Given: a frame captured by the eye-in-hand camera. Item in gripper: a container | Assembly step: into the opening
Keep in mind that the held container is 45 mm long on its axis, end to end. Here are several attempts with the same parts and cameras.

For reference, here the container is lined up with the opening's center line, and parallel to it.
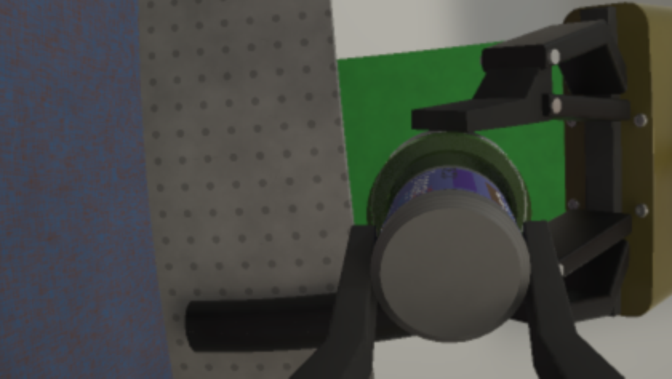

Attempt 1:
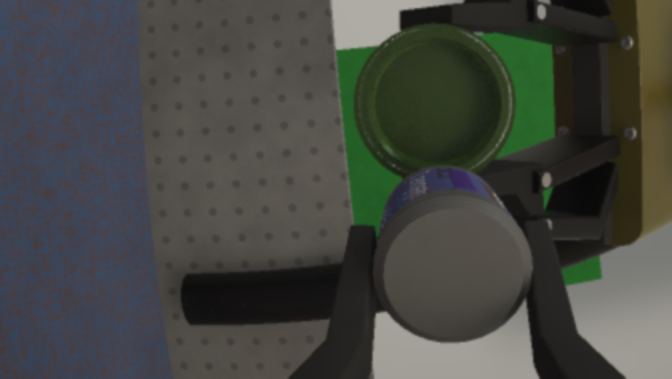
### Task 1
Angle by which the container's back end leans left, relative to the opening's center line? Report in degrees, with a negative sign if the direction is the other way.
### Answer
-3

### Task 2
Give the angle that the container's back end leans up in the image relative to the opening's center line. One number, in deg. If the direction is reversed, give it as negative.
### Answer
0

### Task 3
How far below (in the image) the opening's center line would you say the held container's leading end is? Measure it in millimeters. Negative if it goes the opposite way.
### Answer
+29.0
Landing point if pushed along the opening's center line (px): (442, 212)

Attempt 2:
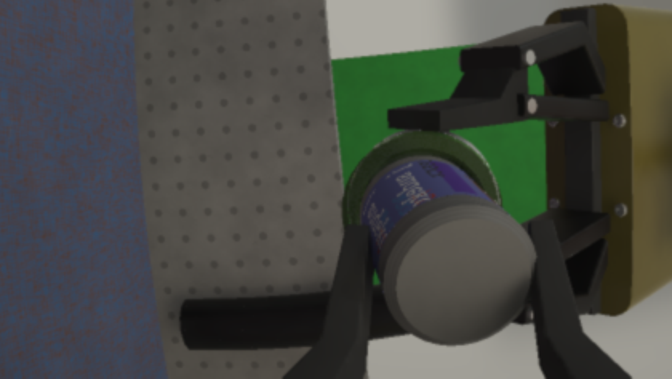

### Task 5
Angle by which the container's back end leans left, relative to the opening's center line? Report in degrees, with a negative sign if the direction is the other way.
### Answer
-13

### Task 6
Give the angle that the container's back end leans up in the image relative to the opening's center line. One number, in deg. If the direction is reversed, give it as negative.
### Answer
-6

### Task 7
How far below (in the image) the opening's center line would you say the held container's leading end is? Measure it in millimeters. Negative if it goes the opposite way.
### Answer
-3.0
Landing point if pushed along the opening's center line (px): (420, 202)
